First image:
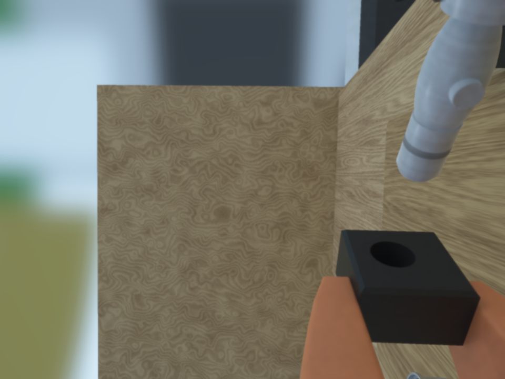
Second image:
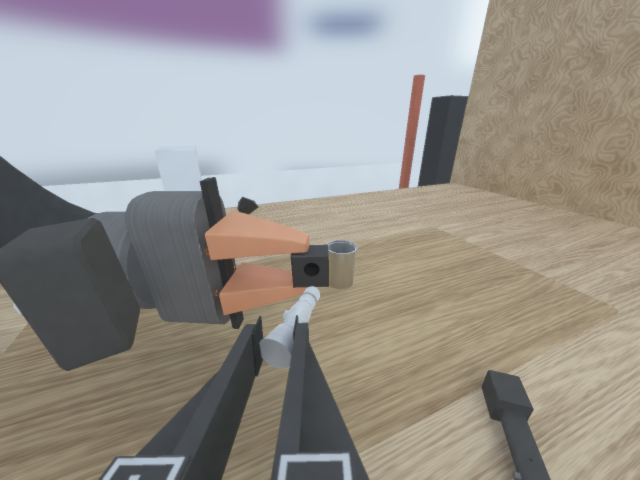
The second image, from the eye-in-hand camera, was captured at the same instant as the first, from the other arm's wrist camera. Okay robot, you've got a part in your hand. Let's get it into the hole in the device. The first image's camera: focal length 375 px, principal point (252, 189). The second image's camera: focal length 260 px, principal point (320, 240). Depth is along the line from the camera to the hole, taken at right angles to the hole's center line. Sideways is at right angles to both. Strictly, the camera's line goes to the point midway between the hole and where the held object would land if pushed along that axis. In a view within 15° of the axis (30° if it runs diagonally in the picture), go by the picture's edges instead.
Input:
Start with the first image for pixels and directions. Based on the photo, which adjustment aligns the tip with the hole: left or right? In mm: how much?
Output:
left, 1.2 mm

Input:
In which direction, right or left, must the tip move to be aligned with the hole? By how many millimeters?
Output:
left, 1.2 mm

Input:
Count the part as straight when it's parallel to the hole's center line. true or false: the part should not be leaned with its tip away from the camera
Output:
true

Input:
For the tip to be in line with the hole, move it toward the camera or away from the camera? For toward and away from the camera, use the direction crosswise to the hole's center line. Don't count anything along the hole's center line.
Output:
toward

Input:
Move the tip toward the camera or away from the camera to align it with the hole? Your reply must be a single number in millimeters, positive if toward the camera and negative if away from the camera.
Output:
2.2
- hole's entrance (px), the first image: (392, 253)
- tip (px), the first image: (416, 170)
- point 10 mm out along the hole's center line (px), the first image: (399, 219)
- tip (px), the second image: (313, 291)
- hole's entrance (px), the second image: (311, 269)
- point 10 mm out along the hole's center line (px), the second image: (311, 277)
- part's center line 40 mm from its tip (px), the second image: (283, 339)
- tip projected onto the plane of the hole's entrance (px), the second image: (314, 272)
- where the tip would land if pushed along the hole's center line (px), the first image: (398, 250)

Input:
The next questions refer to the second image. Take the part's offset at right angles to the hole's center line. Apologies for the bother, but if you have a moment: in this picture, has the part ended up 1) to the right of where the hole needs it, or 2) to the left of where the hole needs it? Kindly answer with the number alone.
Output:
1

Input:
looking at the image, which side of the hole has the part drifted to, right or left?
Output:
right
